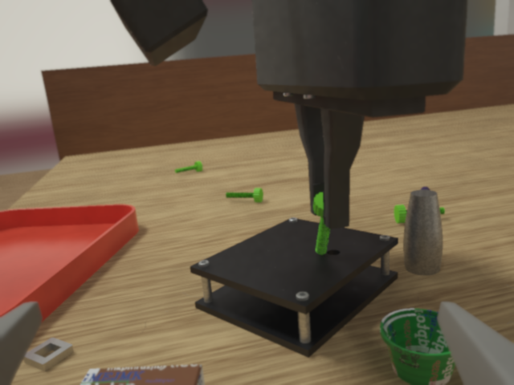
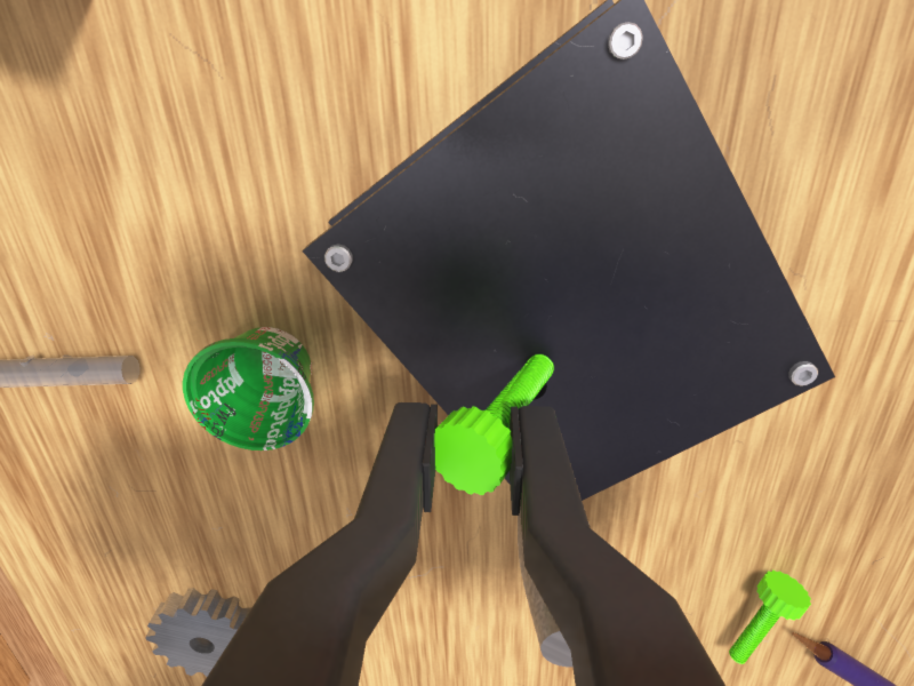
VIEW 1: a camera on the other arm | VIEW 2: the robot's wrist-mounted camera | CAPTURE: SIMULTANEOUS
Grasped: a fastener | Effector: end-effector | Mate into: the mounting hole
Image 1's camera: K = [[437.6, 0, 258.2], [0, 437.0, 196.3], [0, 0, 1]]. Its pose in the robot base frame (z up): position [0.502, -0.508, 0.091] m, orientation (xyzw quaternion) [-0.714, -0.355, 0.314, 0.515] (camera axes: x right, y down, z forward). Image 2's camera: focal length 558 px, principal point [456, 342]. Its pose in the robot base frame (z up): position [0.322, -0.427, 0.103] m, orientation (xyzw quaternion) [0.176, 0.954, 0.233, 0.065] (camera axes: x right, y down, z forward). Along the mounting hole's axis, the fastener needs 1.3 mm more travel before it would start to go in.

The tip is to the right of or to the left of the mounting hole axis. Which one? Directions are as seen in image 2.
right

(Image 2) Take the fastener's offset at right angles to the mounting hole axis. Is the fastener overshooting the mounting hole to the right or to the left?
right

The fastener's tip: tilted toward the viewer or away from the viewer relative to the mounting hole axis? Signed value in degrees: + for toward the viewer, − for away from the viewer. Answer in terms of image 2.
-6

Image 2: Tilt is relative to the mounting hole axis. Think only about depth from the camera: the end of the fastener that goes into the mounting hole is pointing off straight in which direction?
Away from the camera

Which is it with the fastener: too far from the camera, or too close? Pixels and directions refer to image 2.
Too close to the camera, 6 mm.

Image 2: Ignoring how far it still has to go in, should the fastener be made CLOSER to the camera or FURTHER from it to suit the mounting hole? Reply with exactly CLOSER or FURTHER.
FURTHER

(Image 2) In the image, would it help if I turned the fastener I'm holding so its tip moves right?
No
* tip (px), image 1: [321, 250]
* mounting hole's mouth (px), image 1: [333, 252]
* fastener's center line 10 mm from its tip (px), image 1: [322, 238]
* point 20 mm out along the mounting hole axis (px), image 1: [332, 217]
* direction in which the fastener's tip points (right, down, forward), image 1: [-0.01, 0.75, 0.66]
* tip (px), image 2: [541, 365]
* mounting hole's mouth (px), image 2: [531, 387]
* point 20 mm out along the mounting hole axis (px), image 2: [538, 441]
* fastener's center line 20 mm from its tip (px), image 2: [504, 411]
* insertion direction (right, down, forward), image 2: [0.04, -0.47, 0.88]
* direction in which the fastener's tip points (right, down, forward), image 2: [0.48, -0.41, 0.78]
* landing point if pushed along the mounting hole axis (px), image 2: [540, 362]
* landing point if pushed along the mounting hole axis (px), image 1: [321, 253]
